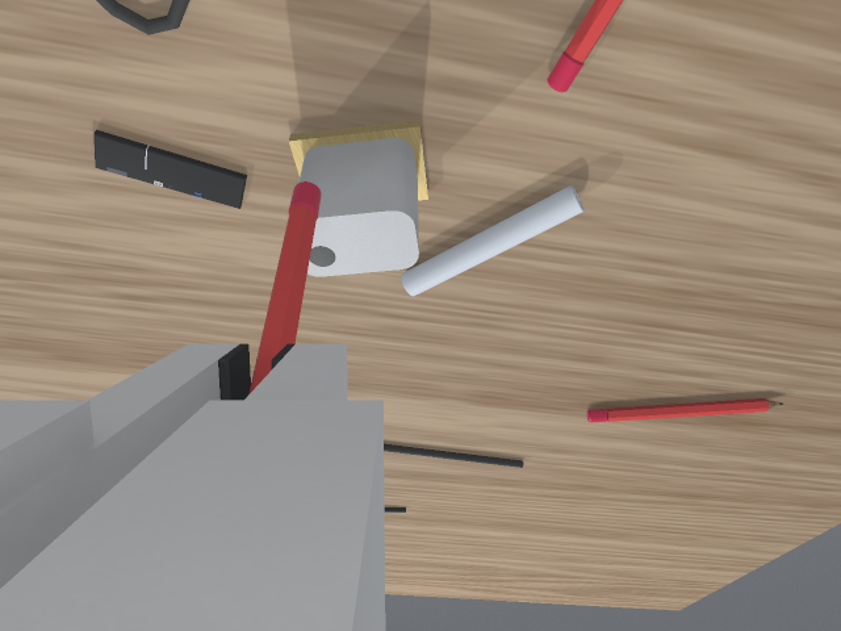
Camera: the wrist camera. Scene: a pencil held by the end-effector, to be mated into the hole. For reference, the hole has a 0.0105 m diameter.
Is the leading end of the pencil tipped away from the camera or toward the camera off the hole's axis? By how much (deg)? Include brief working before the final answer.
If it were straight, the pencil would be seen about 36° from end-on
It's seen about 36° from end-on
Its rear end leans 36 - 36 = 0°
Answer: 0°
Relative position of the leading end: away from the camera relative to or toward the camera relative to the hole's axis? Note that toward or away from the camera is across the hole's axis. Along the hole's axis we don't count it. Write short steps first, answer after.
Leading end at x=307, y=191, hole at x=321, y=256
Gap along the axis ≈ 10.2 mm
Pushed straight in, it lands at x=311, y=173
Its miss has a component of 78.8 px toward the camera
Scale that way ≈ 2.21 px/mm
Offset = 78.8 / 2.21 = 35.7 mm
Answer: Toward
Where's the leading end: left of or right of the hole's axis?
Left
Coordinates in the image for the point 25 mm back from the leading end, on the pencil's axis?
x=297, y=241
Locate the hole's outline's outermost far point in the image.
x=320, y=266
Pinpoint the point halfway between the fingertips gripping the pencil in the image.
x=270, y=388
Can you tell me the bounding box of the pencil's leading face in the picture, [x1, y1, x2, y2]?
[296, 182, 318, 201]
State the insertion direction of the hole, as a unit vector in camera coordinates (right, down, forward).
[0.00, -0.75, 0.66]
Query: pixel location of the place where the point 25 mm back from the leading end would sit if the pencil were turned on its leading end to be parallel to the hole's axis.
x=297, y=242
